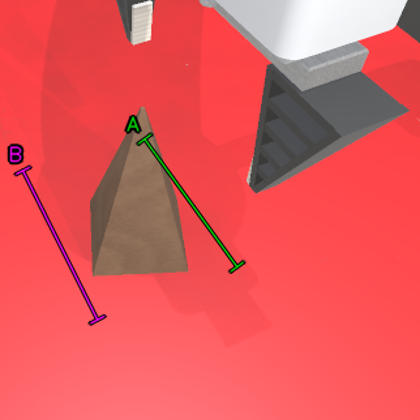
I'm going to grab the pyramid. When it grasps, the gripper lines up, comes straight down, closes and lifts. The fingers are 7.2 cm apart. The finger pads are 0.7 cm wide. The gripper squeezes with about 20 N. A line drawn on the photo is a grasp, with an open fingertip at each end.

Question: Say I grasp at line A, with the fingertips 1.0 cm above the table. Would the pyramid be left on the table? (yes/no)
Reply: yes
